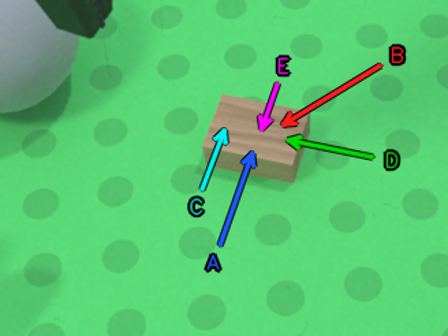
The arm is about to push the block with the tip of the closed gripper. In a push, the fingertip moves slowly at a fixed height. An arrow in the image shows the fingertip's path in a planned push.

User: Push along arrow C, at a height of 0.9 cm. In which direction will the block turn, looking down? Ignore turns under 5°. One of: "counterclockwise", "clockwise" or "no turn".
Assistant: clockwise
